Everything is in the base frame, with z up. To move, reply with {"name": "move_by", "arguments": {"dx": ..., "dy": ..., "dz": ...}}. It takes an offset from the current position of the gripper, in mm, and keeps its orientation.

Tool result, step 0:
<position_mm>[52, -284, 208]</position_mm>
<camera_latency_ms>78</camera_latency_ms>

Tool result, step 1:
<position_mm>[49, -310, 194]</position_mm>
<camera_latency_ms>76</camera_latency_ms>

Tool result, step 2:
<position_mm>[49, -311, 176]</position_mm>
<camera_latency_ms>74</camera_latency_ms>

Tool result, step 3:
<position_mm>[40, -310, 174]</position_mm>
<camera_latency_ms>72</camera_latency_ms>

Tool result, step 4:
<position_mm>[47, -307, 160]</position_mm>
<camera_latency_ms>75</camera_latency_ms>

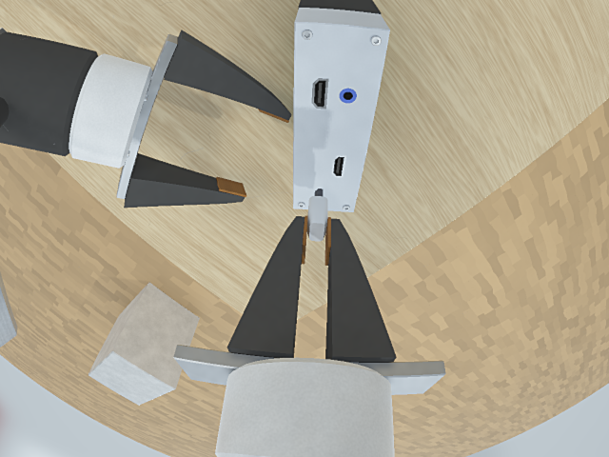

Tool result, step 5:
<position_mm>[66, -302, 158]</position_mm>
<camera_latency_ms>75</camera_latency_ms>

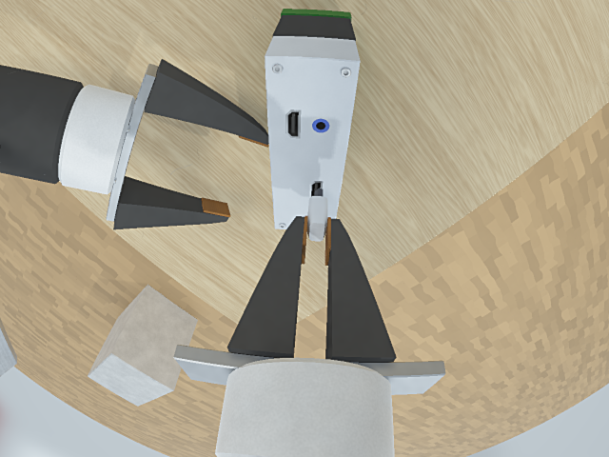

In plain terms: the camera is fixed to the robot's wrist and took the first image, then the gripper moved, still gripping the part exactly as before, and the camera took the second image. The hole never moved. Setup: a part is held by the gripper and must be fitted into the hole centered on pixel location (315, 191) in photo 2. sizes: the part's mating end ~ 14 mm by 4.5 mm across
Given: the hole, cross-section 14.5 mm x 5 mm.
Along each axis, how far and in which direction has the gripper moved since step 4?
[19, 5, -2]
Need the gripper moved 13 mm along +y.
{"name": "move_by", "arguments": {"dx": 0, "dy": 13, "dz": 0}}
